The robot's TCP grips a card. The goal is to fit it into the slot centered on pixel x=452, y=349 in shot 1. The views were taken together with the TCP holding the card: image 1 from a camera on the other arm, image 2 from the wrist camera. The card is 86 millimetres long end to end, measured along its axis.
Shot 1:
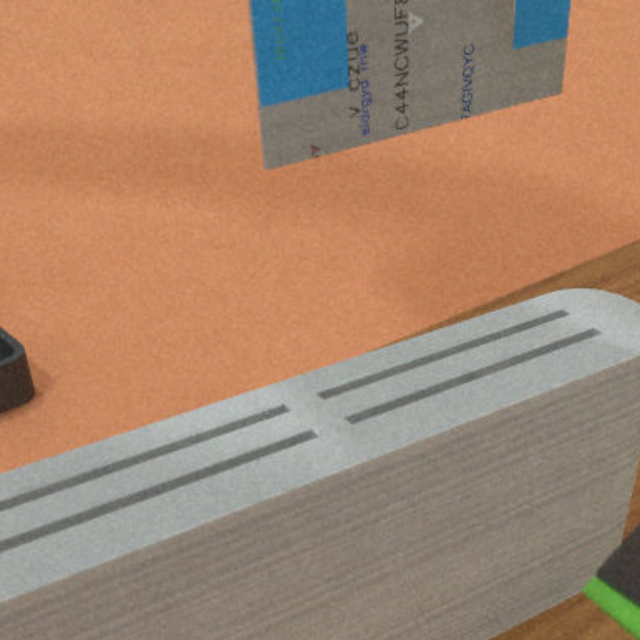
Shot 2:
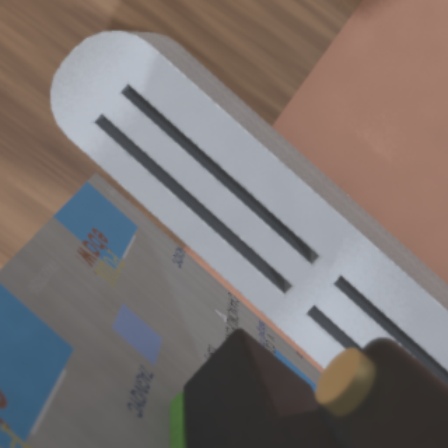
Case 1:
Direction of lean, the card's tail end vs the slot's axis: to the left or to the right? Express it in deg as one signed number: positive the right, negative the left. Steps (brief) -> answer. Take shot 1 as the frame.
Tip at (424,128)
10 mm back along its center line: (424,58)
If it were straight, that would be at (426,58)
The difference has a component of 1.9 px to the left
At about 6.96 px/mm, that's 1.9 / 6.96 = 0.3 mm
Its tail end leans asin(0.3 / 10) = 2° that way, so its tip points to the right
Final answer: -2
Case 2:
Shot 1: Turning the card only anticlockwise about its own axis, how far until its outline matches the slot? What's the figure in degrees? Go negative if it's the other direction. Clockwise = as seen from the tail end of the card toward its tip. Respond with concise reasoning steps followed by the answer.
Across its tip, its midline runs from (274,167) to (553,95)
Matched to the slot, that would run from (274,167) to (553,95)
So it's rolled about 0°
Final answer: 0
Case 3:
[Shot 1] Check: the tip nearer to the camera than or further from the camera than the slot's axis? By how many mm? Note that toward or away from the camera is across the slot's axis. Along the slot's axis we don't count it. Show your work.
Tip at (424,128), slot at (452,349)
Gap along the axis ≈ 41.0 mm
Pushed straight in, it lands at (415,364)
Its miss has a component of 17.3 px nearer to the camera
Scale that way ≈ 2.87 px/mm
Offset = 17.3 / 2.87 = 6.0 mm
Final answer: Nearer, 6.0 mm
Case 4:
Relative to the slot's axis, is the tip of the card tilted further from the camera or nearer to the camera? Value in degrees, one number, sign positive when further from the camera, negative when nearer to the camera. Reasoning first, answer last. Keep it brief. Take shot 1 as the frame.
If it were straight, the card would be seen about 72° from end-on
It's seen about 71° from end-on
Its tail end leans 72 - 71 = 1° nearer to the camera, so its tip points further from the camera
Final answer: 1
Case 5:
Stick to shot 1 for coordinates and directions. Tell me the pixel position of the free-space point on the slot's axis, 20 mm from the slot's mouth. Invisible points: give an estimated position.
(459,245)
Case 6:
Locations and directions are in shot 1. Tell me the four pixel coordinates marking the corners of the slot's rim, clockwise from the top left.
(316,390), (562,307), (571,312), (324,397)
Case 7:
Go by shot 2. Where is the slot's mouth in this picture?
(192,204)
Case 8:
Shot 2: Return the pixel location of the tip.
(213,279)
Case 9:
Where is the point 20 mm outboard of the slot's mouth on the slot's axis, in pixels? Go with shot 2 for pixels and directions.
(183,222)
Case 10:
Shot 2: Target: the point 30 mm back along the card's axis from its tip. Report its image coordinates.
(204,343)
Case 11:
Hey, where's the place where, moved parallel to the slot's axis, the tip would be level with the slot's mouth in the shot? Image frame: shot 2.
(225,228)
